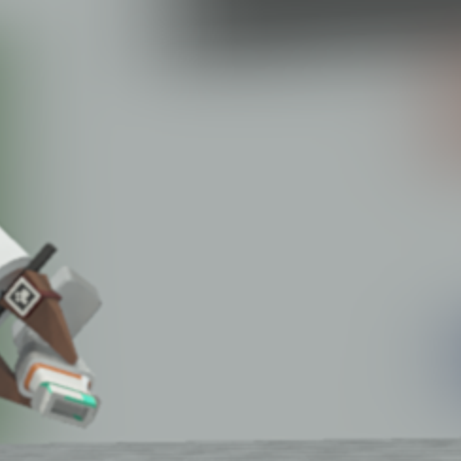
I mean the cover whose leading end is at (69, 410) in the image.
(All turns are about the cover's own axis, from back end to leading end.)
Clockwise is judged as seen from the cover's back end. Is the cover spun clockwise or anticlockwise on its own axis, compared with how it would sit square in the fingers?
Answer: clockwise
